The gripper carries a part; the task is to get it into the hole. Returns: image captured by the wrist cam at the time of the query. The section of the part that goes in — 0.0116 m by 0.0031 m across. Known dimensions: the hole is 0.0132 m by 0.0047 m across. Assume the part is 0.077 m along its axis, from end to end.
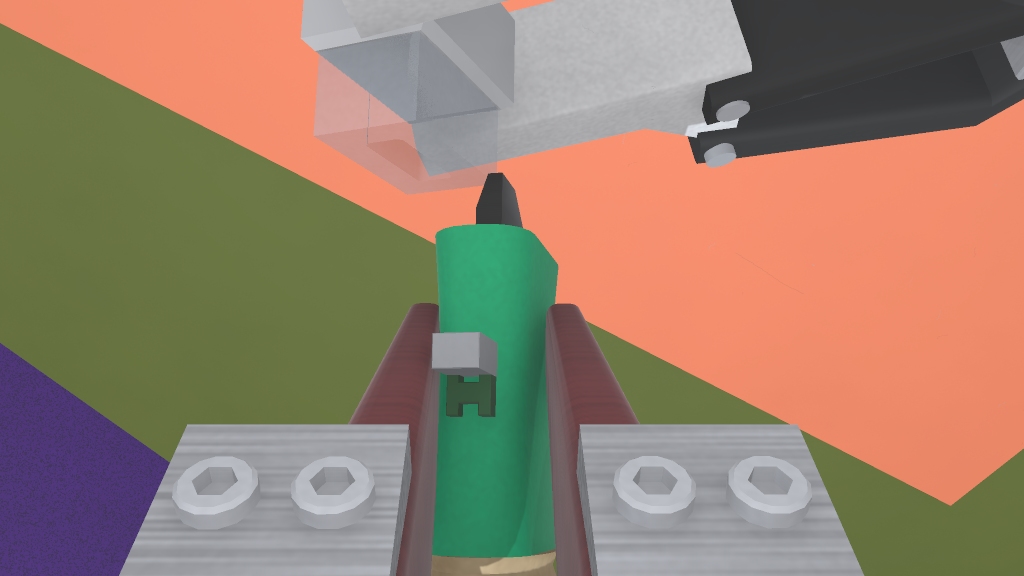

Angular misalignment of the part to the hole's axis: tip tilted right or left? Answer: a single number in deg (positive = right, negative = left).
0
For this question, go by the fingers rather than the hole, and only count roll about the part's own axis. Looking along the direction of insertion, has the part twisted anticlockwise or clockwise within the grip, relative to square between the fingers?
anticlockwise
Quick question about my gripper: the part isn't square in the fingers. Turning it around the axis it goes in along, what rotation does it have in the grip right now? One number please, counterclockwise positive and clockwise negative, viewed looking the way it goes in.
15°
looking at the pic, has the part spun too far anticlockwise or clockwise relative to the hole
clockwise
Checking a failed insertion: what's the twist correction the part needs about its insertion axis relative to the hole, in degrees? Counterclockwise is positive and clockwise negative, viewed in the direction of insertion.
9°
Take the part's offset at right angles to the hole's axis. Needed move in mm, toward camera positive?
5 mm
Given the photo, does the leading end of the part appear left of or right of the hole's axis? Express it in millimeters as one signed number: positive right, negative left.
11
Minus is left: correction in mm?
-11 mm
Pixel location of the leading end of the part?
(502, 182)
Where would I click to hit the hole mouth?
(411, 161)
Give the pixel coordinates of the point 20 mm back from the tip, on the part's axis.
(498, 342)
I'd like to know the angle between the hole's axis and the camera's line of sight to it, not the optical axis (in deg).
70
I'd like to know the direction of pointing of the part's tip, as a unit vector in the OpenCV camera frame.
[0.02, -0.98, 0.22]
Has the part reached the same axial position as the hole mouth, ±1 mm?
yes
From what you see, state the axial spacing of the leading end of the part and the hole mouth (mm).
0
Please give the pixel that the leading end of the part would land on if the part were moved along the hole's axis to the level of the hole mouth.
(502, 180)
